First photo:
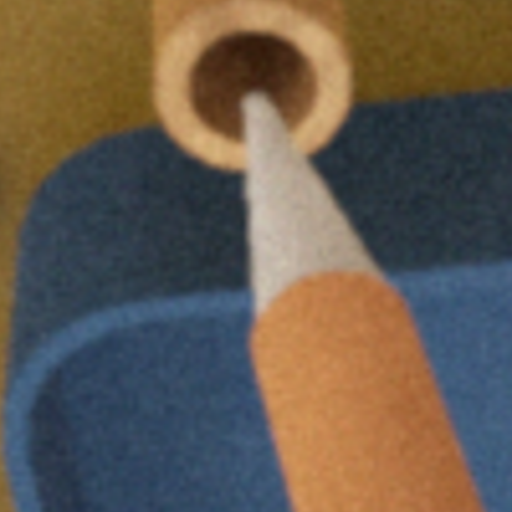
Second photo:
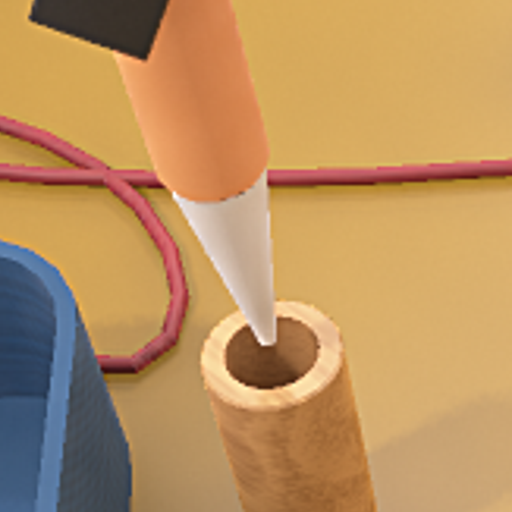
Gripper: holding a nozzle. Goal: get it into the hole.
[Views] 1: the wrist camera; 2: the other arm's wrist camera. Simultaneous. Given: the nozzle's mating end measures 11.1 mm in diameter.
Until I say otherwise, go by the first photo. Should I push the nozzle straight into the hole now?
No. Tilt the nozzle's rear end 7.4° left, pivoting on its tip. Then guide it straight in.
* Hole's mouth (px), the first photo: (252, 88)
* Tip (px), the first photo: (256, 104)
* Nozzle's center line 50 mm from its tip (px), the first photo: (370, 456)
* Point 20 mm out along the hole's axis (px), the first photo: (260, 211)
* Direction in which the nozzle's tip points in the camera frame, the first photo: [-0.21, -0.57, 0.79]
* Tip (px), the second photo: (267, 338)
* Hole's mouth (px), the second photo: (271, 352)
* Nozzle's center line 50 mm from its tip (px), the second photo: (183, 62)
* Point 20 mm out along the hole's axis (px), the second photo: (243, 240)
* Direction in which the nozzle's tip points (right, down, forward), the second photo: [0.00, 0.49, 0.87]
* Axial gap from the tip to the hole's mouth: 2.9 mm
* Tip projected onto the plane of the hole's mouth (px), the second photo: (271, 353)
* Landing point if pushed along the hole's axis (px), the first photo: (255, 87)
